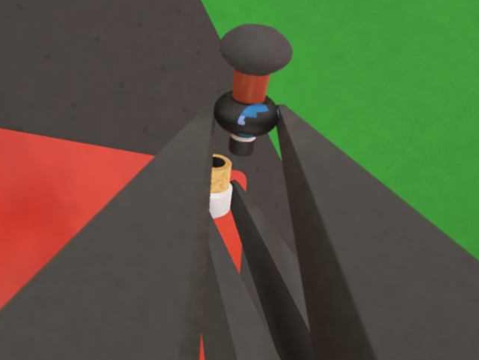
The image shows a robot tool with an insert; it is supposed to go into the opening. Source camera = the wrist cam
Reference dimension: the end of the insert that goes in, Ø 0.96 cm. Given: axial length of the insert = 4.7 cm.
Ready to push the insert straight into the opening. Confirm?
Not yet. Swing the insert's tail end 2 deg away from the viewer, pivoting on its tip. Shift the insert 10.1 mm to the left and 14.3 mm away from the viewer. Then push it straight in.
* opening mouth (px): (214, 161)
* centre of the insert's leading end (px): (240, 150)
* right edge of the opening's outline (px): (225, 163)
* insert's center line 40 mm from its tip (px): (255, 49)
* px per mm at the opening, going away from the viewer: 1.1
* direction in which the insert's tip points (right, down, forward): [-0.12, 0.90, 0.42]
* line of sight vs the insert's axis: 61 deg
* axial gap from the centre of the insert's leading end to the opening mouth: 14.3 mm
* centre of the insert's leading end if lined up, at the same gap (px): (217, 132)
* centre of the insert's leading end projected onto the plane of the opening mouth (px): (236, 182)
